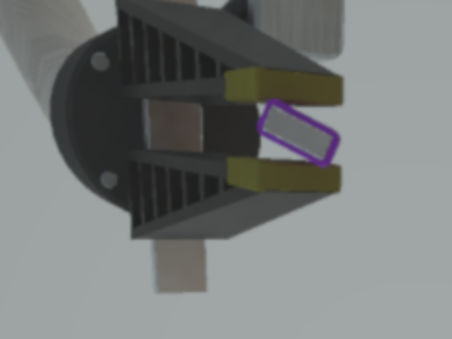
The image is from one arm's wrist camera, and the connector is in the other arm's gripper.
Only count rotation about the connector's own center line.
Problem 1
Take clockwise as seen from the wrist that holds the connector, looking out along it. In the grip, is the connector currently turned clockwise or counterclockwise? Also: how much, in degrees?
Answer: 23° counterclockwise
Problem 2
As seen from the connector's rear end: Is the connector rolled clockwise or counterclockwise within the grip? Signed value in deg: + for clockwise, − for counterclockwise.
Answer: -23
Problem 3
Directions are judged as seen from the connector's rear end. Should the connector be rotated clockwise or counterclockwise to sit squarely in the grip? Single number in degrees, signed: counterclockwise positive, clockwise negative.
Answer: -23
